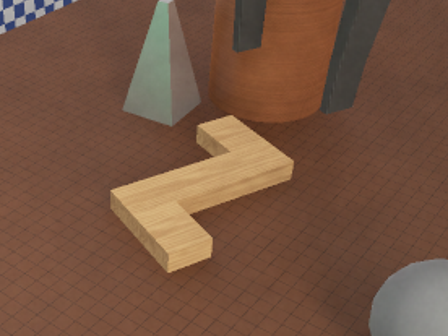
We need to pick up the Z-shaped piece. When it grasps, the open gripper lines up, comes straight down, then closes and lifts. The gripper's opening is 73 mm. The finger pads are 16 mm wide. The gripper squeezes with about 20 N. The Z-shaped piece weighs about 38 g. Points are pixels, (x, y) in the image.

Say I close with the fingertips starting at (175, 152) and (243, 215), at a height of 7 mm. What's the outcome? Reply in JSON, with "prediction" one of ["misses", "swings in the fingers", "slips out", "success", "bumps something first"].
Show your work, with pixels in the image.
Way in: clear.
The fingers overlap it by 6 mm from their tips.
Width at the pads: 26 mm
Once gripped, the pads press on it head-on.
Weight: about 38 g
Center of mass: (203, 184), 3 mm horizontally from the middle of where it's gripped
The pads can hold that.
Answer: {"prediction": "success"}
